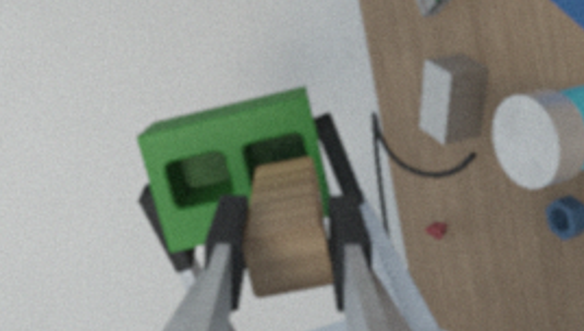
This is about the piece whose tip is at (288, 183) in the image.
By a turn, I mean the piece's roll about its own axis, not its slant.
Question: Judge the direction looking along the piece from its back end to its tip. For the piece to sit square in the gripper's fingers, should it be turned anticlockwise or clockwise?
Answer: Clockwise
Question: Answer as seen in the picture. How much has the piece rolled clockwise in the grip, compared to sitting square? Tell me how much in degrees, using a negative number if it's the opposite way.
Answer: -11.8
